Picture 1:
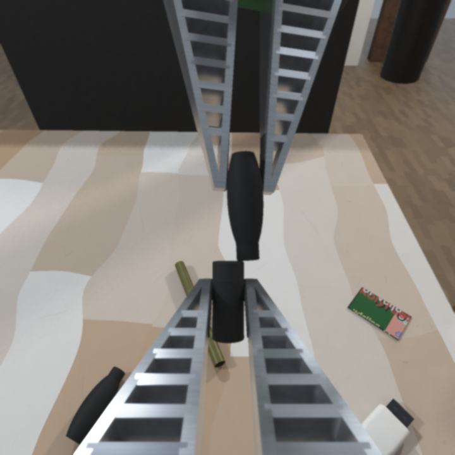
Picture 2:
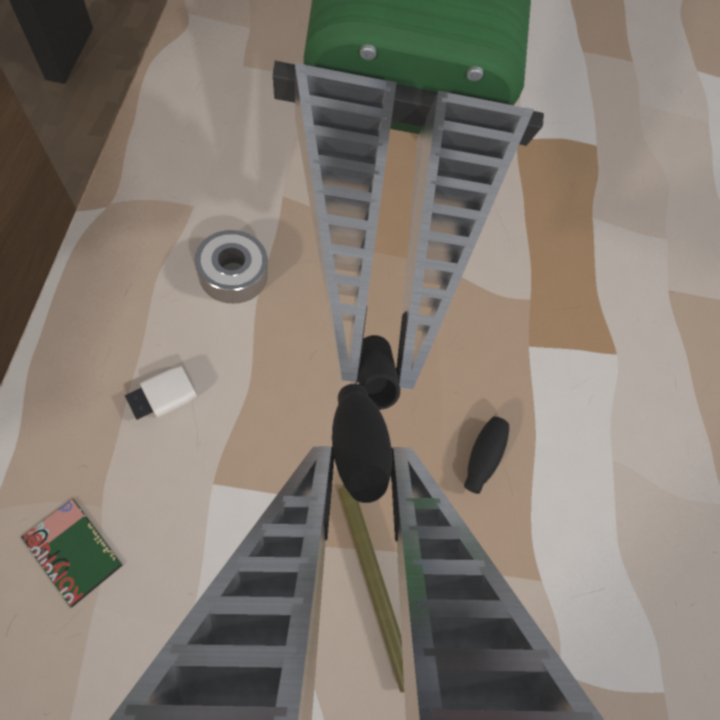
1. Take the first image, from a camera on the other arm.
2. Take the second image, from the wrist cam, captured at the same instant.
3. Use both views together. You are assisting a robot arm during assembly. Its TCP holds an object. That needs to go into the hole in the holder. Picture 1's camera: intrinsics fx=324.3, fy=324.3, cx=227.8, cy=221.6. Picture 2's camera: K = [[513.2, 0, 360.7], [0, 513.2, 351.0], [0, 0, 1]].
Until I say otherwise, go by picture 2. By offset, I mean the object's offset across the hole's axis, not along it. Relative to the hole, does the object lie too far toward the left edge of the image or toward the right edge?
It lies too far toward the left edge.

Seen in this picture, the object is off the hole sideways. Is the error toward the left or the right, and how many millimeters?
Toward the left, 8.2 mm

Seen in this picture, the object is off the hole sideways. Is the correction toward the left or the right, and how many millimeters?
Toward the right, 8.2 mm

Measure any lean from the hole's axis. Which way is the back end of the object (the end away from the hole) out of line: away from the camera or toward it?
Toward it

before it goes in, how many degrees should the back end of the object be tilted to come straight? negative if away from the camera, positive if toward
-2°

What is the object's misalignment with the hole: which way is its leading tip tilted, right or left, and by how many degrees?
Left, 3 degrees

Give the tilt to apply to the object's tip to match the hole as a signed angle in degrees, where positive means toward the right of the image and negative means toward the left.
+3°
